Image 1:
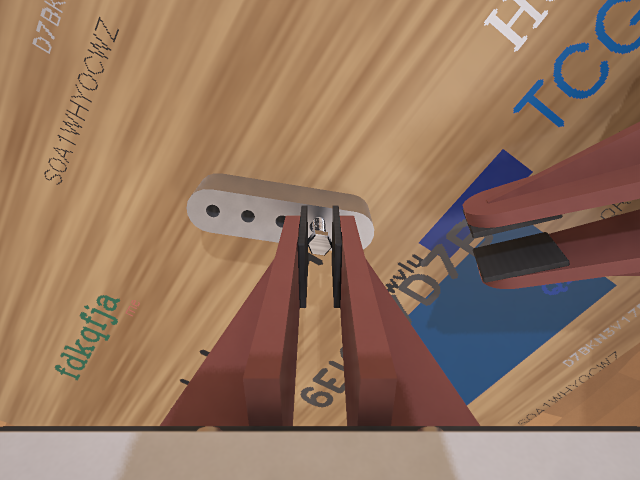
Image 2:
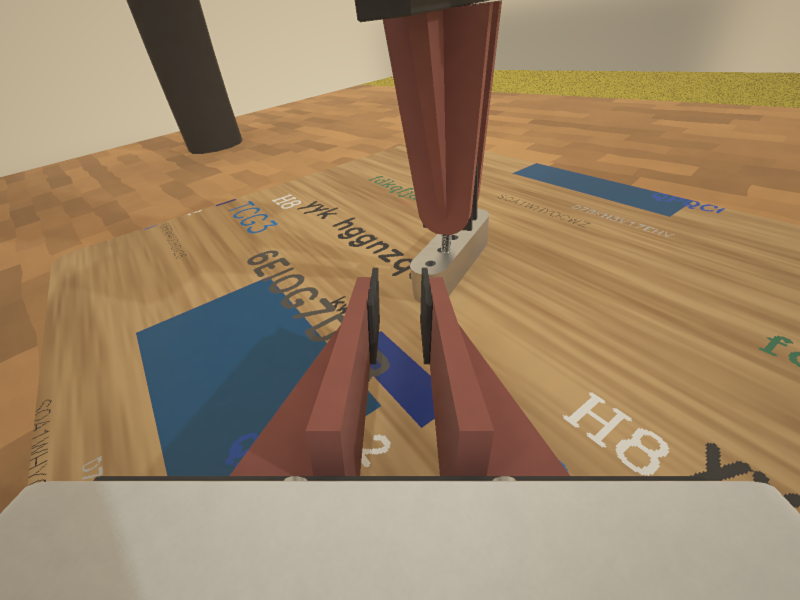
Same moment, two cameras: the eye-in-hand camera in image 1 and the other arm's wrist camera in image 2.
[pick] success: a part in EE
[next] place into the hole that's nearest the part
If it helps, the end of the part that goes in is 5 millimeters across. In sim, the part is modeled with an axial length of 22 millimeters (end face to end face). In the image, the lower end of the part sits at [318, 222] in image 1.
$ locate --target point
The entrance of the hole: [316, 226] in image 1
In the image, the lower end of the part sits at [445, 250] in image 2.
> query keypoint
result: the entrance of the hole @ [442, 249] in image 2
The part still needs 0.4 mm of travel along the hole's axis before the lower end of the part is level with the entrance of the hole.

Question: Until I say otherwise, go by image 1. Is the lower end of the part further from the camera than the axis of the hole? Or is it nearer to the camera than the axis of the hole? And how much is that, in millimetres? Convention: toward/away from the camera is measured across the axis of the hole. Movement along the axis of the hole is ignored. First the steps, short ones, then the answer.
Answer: Image 1: tip at [318, 222], hole at [316, 226]
Image 2: tip at [445, 250], hole at [442, 249]
Let g be the gap along the axis, d the offset away from image 1's camera, and s the offset to the right in image 1
s ≈ 1.0 mm
In image 1 it looks -1.7 mm out along the axis: 0.45 g + 0.89 d - 0.01 s = -1.7
In image 2 it looks -0.5 mm out along the axis: 0.86 g + 0.15 d - 0.48 s = -0.5
Solving: g = 0.3 mm, d = -2.1 mm
Final answer: Nearer, 2.1 mm

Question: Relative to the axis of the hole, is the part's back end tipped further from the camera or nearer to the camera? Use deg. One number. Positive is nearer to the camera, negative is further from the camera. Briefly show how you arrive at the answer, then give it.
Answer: If it were straight, the part would be seen about 26° from end-on
It's seen about 21° from end-on
Its back end leans 26 - 21 = 5° nearer to the camera, so its tip points further from the camera
Final answer: 5
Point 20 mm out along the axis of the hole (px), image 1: [315, 252]
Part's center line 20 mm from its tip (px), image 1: [319, 243]
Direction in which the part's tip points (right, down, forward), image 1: [-0.02, -0.40, 0.92]
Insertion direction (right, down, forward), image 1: [0.00, -0.48, 0.88]
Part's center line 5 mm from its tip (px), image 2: [446, 242]
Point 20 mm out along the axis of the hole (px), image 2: [440, 213]
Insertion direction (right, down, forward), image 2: [0.11, 0.79, 0.61]
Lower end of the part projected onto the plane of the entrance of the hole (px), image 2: [445, 251]
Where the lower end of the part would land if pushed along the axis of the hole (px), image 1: [318, 222]

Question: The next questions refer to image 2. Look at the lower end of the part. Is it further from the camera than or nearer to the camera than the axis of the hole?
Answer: Nearer

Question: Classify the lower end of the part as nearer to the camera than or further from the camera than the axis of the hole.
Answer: Nearer

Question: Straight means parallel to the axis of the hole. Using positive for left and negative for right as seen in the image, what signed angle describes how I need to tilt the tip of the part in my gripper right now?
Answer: -5°

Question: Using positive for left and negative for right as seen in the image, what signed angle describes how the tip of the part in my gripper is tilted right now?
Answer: 5°

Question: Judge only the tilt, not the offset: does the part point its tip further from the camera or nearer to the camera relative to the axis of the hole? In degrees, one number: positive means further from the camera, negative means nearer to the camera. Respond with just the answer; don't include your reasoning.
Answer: 3
